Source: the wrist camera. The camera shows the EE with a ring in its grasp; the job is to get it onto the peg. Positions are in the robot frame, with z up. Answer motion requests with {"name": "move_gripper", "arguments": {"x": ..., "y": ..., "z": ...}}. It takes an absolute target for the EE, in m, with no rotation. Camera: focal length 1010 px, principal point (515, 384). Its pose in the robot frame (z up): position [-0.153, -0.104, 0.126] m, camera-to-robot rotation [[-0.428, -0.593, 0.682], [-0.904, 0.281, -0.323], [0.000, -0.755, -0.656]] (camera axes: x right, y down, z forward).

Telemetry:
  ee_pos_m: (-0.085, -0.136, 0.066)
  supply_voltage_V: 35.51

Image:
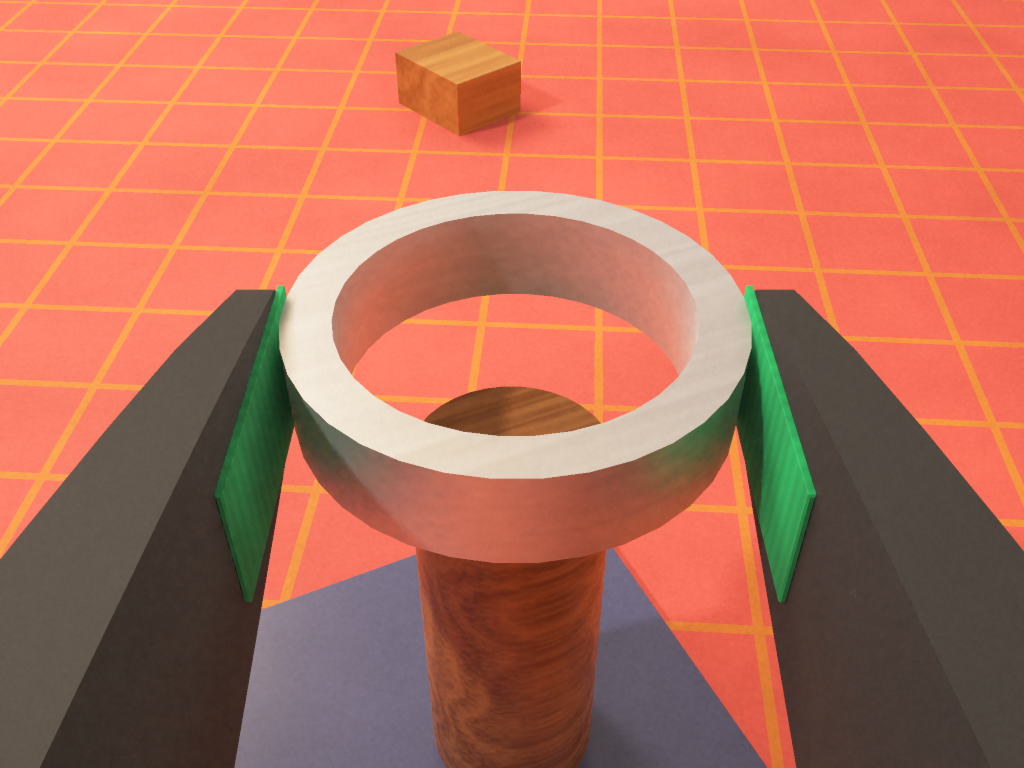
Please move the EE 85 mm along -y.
{"name": "move_gripper", "arguments": {"x": -0.085, "y": -0.221, "z": 0.066}}
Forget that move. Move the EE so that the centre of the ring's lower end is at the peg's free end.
{"name": "move_gripper", "arguments": {"x": -0.086, "y": -0.135, "z": 0.059}}
